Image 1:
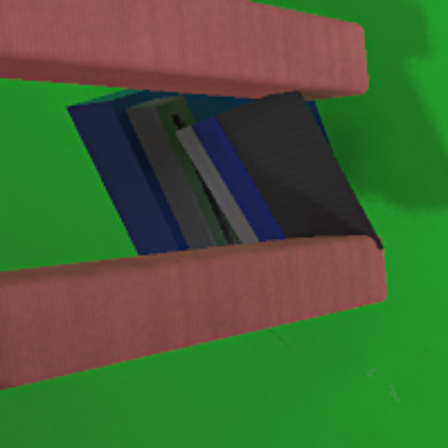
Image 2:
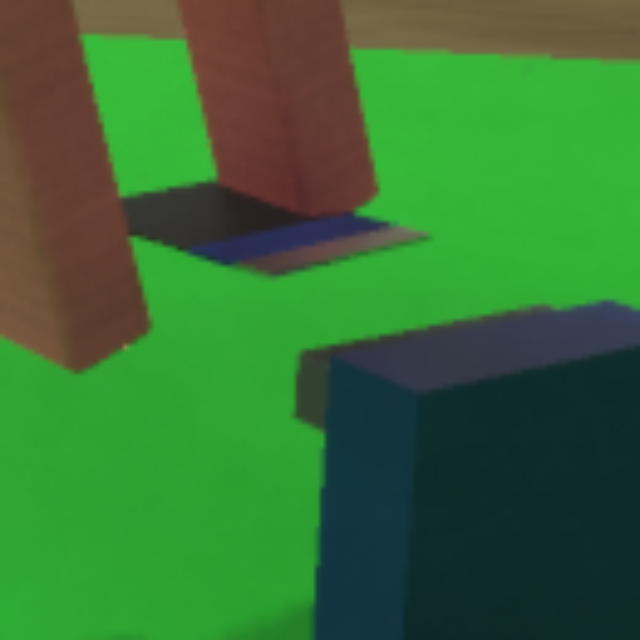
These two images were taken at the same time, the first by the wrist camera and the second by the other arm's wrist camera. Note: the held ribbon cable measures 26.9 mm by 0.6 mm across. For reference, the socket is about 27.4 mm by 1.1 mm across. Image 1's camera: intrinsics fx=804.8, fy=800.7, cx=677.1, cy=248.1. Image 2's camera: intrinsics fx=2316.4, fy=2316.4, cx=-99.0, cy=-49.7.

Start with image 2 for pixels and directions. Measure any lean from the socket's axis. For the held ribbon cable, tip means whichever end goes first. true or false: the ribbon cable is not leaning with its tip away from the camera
false
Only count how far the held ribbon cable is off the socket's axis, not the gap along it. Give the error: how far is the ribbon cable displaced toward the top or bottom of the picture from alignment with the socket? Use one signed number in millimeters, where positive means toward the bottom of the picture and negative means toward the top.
-6.9 mm
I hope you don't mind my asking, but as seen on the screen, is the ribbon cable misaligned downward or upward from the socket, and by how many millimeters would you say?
Upward, 6.9 mm
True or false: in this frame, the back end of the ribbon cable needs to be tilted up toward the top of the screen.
True
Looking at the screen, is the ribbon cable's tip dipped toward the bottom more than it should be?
No
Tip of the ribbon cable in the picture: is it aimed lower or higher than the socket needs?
higher
